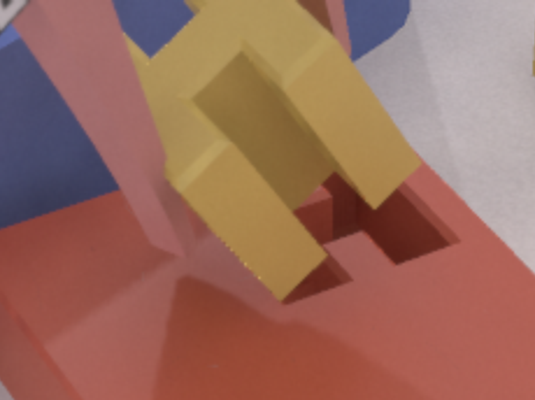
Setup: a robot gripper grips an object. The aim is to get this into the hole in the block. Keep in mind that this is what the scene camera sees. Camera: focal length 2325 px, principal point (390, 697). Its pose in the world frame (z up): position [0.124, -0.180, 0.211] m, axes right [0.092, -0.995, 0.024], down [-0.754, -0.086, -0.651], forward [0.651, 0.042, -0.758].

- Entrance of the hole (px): (322, 216)
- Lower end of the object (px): (295, 177)
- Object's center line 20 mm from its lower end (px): (236, 105)
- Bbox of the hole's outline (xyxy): [204, 139, 441, 299]
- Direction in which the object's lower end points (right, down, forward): [0.33, 0.25, 0.91]
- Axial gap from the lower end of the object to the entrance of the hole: 10.7 mm
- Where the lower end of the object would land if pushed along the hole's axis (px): (296, 241)
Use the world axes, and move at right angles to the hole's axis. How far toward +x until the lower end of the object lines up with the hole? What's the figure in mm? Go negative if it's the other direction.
+5.9
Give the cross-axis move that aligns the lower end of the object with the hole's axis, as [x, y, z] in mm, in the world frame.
[5.9, -3.0, 0.0]
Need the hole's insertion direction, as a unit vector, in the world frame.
[0.00, 0.00, -1.00]
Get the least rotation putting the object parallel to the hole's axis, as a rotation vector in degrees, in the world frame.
[19, 26, 0]
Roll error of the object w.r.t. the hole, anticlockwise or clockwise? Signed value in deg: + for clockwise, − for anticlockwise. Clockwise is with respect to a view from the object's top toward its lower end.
-5.3
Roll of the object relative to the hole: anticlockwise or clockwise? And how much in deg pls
5.3° anticlockwise
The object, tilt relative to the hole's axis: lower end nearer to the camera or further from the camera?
Further
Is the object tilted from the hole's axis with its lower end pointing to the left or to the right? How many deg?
21.2° right
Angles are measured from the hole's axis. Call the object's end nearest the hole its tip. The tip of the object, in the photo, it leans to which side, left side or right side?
right
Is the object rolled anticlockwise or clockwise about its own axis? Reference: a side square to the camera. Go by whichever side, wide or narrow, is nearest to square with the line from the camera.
Anticlockwise
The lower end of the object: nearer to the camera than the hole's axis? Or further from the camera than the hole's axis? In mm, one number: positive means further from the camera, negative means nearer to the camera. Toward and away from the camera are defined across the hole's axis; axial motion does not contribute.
-5.5
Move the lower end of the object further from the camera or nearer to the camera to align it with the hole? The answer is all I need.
Further
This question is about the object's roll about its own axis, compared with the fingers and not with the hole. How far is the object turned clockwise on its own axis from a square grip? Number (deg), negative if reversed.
+21.2
